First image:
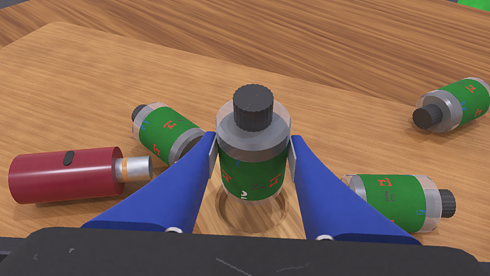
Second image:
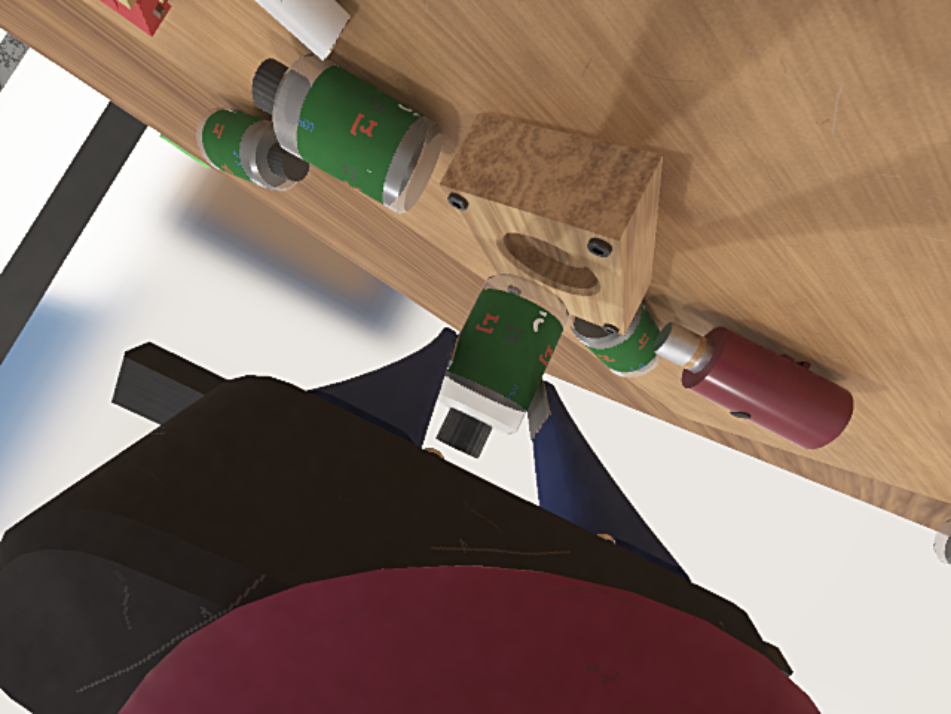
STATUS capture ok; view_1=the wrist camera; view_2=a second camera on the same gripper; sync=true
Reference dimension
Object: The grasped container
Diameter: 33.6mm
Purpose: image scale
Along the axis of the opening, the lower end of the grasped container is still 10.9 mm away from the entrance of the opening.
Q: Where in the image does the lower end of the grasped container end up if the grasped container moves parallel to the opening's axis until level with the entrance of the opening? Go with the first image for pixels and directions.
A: [252, 192]
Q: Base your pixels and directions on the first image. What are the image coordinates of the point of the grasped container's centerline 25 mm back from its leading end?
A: [252, 152]
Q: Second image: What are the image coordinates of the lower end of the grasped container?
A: [529, 295]
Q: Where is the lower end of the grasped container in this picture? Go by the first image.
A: [252, 180]
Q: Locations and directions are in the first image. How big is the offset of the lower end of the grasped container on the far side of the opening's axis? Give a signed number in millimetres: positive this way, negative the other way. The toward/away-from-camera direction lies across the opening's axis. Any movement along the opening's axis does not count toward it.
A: 6.0
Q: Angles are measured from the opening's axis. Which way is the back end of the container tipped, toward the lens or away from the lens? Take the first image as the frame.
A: Toward the lens
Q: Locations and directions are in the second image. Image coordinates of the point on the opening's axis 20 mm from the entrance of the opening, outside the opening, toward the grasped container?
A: [521, 315]
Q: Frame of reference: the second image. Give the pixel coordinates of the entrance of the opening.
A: [546, 266]
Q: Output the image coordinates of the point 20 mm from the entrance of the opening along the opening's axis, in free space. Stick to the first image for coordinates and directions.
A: [253, 178]
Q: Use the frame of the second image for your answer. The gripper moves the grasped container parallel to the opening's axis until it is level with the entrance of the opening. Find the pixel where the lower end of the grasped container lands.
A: [542, 270]
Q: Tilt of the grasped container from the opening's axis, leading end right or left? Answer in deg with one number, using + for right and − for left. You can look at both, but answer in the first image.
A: 1.3
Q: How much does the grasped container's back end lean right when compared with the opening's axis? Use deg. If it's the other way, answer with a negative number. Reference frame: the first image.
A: -1.3
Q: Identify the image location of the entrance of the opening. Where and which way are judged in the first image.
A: [252, 201]
